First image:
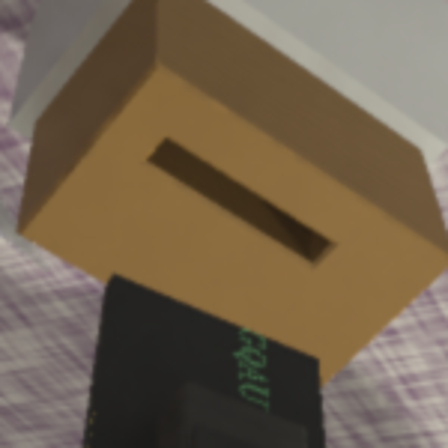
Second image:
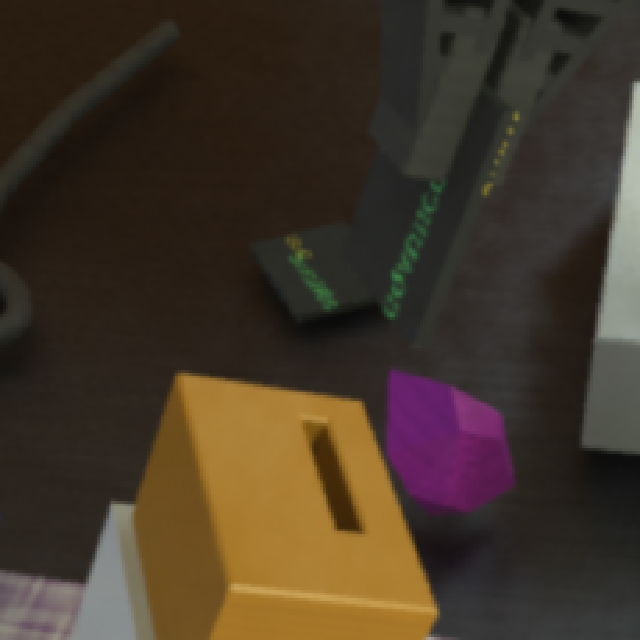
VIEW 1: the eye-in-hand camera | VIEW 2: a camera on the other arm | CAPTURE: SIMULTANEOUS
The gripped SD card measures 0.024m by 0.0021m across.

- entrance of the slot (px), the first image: [241, 204]
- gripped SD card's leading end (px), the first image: [213, 322]
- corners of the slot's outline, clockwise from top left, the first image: [165, 139], [332, 244], [312, 265], [145, 162]
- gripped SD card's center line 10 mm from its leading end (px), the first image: [212, 384]
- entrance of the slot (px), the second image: [332, 472]
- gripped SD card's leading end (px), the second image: [381, 300]
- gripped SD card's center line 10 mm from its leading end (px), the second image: [406, 232]
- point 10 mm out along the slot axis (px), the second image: [355, 415]
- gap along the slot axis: 25 mm
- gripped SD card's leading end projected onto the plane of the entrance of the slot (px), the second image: [321, 451]
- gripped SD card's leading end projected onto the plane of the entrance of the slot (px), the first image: [207, 188]
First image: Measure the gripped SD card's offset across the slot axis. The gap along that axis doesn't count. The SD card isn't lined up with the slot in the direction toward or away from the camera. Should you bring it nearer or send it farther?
Farther
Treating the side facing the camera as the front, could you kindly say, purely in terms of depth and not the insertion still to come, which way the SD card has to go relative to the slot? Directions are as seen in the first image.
Toward the back
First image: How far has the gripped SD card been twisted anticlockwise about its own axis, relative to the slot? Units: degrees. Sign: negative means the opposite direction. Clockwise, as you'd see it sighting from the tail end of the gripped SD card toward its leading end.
+10
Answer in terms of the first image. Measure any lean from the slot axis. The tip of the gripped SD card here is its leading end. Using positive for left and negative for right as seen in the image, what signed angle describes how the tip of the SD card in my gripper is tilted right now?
-3°
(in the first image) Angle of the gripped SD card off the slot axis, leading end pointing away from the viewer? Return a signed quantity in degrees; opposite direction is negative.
+2
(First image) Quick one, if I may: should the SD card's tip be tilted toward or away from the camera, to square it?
Toward
